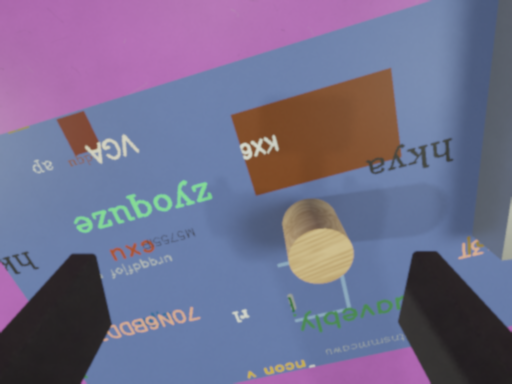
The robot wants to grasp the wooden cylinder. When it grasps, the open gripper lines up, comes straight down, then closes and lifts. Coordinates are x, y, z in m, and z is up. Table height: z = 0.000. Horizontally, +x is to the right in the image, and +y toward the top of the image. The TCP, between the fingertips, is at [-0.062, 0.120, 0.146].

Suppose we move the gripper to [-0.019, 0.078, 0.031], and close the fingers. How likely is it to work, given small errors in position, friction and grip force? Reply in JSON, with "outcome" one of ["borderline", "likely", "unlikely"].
{"outcome": "borderline"}

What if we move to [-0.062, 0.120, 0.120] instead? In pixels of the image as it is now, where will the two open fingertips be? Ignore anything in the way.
[139, 235] and [369, 234]

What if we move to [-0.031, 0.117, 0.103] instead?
[237, 218] and [436, 216]

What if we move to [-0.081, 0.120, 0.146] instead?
[28, 289] and [325, 286]

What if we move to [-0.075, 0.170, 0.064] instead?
[135, 65] and [312, 64]

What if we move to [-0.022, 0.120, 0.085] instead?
[259, 193] and [435, 192]

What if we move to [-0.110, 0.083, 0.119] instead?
[23, 322] and [226, 320]

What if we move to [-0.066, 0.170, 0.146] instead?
[40, 81] and [427, 79]
